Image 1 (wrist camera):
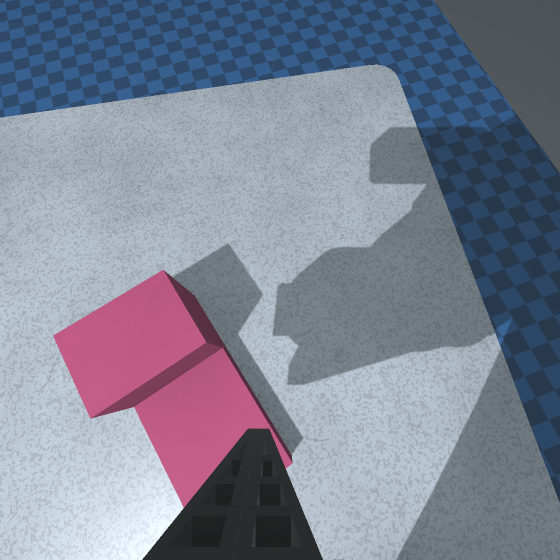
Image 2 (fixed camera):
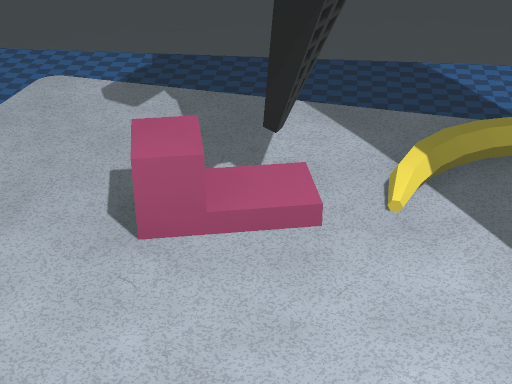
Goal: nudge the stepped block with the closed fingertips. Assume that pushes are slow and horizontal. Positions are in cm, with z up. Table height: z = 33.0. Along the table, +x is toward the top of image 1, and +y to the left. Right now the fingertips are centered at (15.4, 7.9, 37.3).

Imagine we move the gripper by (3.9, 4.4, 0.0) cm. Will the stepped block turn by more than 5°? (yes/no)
yes
